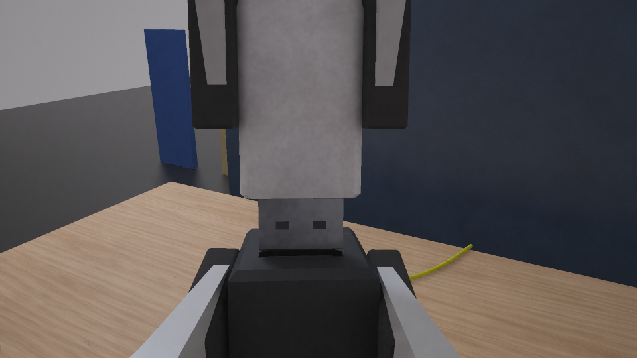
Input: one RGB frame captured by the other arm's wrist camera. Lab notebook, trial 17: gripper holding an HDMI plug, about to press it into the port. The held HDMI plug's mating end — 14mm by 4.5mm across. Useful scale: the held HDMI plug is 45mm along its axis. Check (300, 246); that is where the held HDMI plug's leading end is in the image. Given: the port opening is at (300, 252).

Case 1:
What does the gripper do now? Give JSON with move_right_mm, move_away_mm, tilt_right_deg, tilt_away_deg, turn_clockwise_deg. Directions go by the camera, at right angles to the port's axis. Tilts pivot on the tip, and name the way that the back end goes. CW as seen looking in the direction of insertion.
{"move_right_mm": 0.0, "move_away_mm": 0.0, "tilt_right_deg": 0, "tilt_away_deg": 0, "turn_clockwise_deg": 0}
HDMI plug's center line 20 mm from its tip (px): (300, 129)
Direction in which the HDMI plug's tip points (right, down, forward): [0.00, 0.99, 0.14]
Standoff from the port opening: 1.1 mm
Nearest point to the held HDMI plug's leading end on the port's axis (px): (300, 246)
